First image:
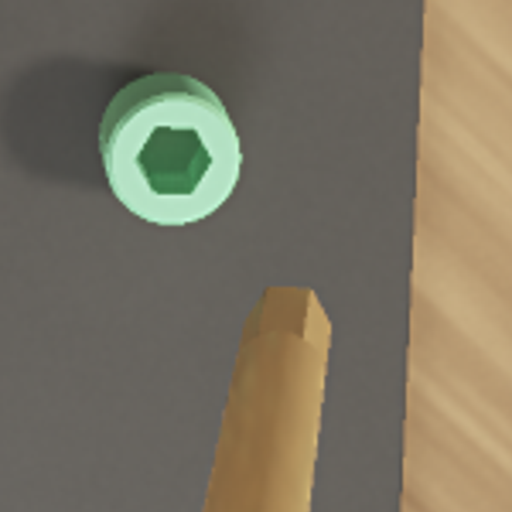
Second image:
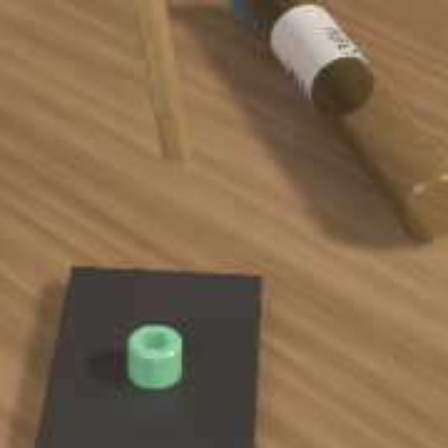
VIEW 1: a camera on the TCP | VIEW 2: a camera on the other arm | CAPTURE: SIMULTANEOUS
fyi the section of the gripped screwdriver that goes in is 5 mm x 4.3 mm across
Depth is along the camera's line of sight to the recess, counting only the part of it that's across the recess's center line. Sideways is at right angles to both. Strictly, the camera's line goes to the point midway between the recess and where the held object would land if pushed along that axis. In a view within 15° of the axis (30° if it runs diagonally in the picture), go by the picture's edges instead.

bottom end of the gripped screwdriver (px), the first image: [288, 321]
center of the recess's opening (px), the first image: [173, 160]
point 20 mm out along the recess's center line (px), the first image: [202, 237]
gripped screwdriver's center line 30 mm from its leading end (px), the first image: [257, 501]
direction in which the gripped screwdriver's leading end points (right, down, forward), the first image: [0.13, -0.23, 0.97]
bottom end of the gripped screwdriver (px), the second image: [177, 157]
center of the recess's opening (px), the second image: [155, 340]
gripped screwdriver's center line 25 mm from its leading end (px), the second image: [153, 26]
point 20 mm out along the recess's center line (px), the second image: [157, 247]
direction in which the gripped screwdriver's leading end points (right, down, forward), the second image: [0.13, 0.87, 0.48]
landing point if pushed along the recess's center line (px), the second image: [173, 340]
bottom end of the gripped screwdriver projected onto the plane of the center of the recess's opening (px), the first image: [218, 158]
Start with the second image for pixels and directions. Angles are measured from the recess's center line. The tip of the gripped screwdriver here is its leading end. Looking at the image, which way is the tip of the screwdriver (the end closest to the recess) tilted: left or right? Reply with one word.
right
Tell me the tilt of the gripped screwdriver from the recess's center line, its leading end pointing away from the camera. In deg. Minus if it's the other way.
-0.5
